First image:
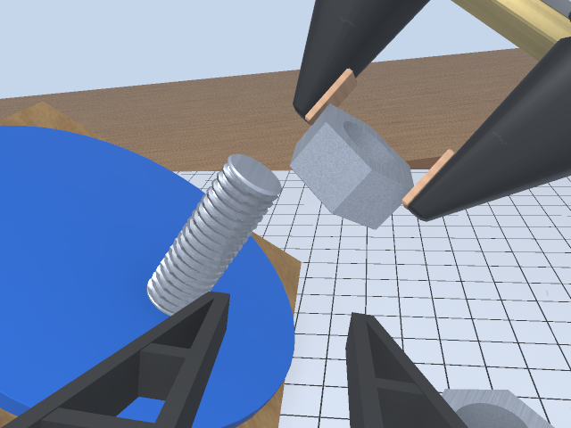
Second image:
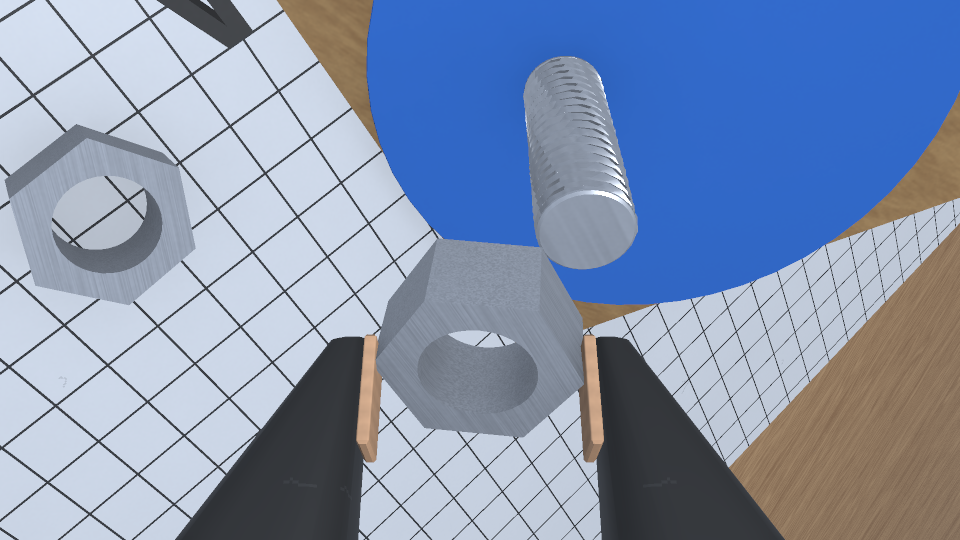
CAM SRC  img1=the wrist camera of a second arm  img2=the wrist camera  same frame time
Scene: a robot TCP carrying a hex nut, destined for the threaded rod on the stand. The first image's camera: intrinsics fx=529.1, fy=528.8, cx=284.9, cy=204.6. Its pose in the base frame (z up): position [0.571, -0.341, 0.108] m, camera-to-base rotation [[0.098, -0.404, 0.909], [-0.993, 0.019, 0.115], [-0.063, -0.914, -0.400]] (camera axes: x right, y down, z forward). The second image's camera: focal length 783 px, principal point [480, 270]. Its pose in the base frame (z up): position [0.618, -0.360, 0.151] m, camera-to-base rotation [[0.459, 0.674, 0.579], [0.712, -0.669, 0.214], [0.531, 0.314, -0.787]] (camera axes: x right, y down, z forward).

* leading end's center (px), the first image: [334, 186]
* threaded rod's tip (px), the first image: [256, 172]
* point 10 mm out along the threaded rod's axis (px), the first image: [278, 140]
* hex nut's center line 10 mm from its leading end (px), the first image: [360, 156]
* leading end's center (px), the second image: [485, 308]
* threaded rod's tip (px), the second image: [586, 233]
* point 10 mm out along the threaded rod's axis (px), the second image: [594, 276]
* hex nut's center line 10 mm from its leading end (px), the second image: [479, 355]
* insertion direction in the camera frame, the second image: [0.00, -0.65, 0.76]
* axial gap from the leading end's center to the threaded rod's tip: 8.0 mm
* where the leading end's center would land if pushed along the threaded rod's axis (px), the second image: [484, 273]
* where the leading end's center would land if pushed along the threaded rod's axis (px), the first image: [315, 210]
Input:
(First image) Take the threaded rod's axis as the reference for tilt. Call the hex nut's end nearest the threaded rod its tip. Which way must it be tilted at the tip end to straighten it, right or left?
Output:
right
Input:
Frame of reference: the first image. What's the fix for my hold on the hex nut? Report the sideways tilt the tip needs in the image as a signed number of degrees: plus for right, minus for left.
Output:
4°
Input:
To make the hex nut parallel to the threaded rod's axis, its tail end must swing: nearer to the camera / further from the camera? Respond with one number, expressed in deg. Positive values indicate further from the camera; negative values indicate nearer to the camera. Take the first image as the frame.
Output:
3
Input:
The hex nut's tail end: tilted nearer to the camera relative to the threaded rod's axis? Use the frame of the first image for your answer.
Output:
yes
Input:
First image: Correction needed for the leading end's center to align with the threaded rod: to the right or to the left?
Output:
left
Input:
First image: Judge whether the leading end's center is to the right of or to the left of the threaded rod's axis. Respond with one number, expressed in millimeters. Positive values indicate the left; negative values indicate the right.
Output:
-17.4
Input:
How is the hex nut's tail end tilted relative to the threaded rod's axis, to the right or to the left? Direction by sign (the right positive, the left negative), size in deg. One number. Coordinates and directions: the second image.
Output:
-5
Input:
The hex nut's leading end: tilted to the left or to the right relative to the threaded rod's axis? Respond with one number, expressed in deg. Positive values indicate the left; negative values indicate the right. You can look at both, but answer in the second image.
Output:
-5
